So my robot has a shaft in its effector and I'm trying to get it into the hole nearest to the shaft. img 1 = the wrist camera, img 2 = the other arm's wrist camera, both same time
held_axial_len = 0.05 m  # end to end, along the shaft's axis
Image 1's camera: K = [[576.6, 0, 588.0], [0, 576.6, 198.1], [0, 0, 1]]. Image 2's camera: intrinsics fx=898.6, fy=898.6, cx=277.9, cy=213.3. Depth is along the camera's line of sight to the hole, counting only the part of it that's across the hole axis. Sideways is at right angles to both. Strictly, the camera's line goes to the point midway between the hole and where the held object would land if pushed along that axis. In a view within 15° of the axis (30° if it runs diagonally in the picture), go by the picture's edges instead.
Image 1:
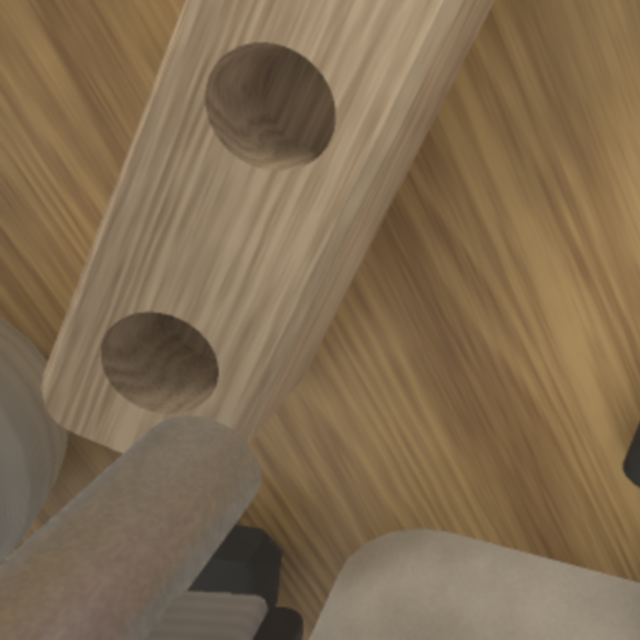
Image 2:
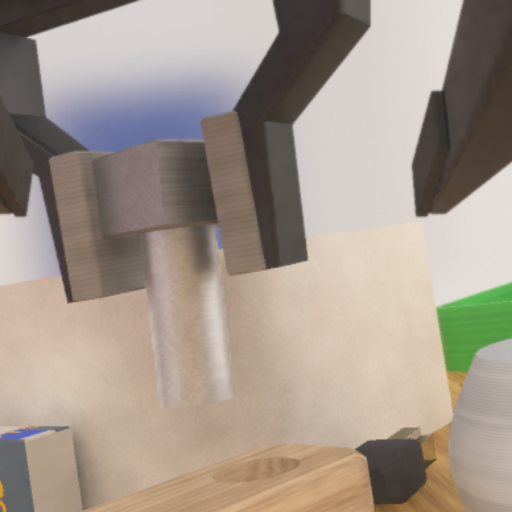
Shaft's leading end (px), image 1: (200, 467)
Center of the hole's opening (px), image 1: (160, 364)
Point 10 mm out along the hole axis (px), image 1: (105, 406)
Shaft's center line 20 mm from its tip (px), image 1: (59, 624)
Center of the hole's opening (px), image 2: (256, 469)
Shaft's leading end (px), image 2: (197, 399)
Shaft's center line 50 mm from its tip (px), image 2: (168, 151)
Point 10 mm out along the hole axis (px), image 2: (248, 416)
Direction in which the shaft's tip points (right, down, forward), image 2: [0.12, 0.99, -0.06]
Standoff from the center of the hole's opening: 12.9 mm
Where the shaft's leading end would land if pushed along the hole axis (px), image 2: (207, 464)
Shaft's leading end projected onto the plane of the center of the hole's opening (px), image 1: (255, 405)

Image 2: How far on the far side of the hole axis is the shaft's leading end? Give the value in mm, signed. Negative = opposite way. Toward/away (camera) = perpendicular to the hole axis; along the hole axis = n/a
11.1

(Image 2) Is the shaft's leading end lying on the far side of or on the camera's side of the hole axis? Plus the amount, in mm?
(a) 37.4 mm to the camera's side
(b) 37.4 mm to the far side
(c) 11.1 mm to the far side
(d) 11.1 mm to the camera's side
c

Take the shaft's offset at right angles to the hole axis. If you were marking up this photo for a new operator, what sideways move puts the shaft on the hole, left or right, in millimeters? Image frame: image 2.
Right, 9.1 mm

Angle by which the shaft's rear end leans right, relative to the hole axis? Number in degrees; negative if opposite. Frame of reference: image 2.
2

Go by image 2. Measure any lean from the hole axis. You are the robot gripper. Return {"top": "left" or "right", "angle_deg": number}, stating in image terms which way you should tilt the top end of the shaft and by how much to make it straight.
{"top": "left", "angle_deg": 2}

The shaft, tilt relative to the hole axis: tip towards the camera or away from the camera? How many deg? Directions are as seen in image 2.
Towards, 1 deg
